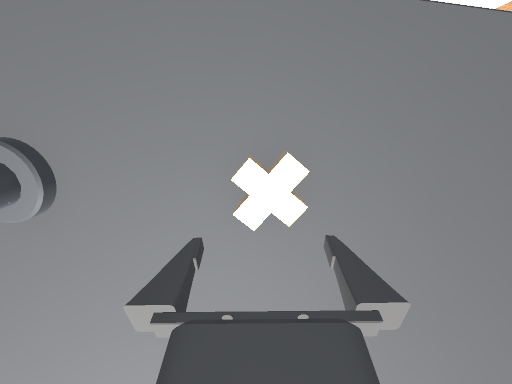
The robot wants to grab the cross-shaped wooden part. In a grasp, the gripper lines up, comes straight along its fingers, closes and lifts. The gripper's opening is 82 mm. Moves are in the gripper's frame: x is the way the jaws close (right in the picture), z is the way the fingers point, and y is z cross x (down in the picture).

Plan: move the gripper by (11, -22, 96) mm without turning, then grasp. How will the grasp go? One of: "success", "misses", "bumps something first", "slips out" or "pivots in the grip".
slips out

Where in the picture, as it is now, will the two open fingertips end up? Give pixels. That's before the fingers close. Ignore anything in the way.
(230, 155) and (316, 153)
